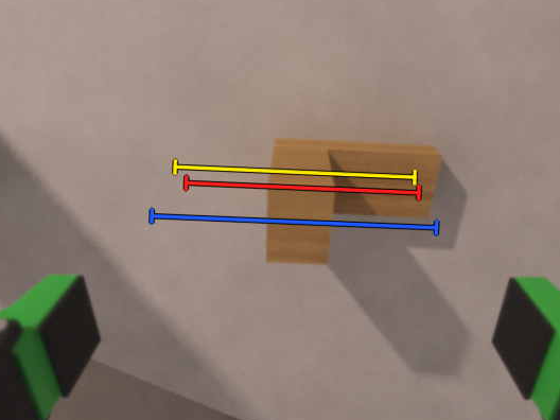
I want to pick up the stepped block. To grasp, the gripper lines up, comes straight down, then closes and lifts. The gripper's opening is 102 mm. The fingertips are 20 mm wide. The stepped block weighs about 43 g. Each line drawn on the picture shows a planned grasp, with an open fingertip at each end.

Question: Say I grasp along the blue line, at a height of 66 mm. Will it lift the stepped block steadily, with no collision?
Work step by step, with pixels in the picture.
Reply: Open fingertips: (151, 216) and (436, 227)
Way in: clear.
Between the pads: nothing. They close 3 mm short of it.
Answer: No
